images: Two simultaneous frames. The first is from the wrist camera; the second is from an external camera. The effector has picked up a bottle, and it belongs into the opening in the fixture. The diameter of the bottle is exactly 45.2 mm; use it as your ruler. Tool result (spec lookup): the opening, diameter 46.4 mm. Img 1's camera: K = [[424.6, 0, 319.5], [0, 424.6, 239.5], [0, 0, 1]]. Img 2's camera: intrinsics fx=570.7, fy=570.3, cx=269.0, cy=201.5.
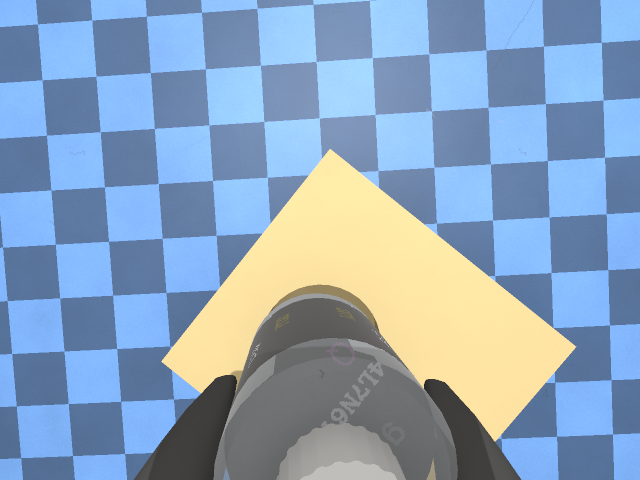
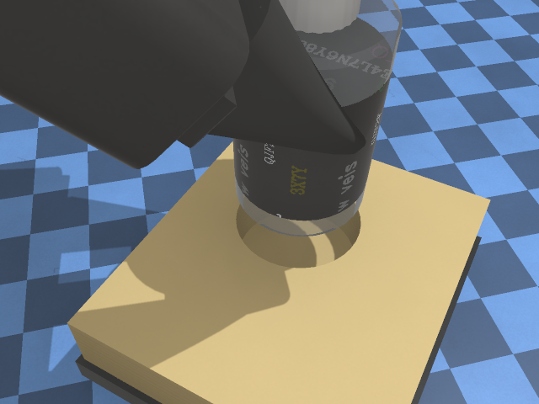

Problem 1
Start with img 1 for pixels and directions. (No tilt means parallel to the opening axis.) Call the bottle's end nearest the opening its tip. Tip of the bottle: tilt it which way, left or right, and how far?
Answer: 5° to the right
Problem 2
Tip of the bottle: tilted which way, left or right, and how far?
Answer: 5° to the left
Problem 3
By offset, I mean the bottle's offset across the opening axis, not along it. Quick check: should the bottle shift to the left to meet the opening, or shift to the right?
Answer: It should shift to the right.
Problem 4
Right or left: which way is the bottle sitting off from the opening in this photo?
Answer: left
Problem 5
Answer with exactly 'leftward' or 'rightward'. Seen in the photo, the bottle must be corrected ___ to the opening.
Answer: rightward
